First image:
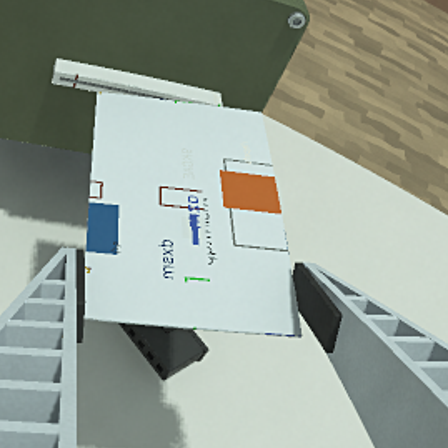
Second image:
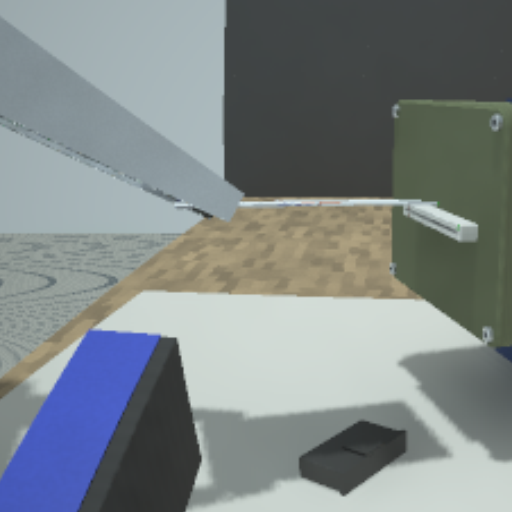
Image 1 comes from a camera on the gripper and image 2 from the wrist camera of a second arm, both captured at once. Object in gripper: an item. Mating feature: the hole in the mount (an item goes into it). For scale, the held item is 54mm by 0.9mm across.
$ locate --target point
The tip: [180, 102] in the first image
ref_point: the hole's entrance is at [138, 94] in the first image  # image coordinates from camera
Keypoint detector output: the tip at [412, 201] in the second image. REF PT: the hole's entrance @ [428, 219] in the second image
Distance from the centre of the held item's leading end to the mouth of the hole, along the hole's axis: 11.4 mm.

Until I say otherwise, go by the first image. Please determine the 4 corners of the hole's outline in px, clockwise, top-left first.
[62, 77], [212, 108], [211, 111], [61, 80]
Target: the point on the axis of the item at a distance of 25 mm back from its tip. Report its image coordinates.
[184, 153]
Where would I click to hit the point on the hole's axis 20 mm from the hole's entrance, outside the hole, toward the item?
[140, 133]
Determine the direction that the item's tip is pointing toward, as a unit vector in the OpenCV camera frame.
[0.04, -0.78, 0.62]
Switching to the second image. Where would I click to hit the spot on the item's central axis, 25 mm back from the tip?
[346, 202]
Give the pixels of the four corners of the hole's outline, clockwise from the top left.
[405, 207], [456, 230], [456, 234], [405, 210]
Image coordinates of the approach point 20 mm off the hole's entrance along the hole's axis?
[380, 221]
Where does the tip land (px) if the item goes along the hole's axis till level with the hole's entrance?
[440, 200]
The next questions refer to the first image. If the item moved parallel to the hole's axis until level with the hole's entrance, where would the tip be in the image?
[178, 80]
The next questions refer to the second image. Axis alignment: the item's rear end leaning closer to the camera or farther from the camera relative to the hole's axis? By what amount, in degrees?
1° farther
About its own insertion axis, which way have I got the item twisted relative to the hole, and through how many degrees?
Counterclockwise, through 7 degrees.
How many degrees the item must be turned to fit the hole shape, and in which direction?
7° clockwise
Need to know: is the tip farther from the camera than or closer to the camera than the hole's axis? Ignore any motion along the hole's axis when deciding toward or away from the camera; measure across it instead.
closer
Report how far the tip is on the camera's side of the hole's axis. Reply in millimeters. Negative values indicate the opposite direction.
+12.6
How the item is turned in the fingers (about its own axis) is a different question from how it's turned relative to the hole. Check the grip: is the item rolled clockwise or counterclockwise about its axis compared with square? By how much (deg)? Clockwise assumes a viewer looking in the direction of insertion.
1° clockwise
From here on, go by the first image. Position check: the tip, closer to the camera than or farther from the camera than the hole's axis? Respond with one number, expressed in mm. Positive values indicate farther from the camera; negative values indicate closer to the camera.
-4.8
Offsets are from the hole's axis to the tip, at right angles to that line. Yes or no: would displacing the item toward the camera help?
No
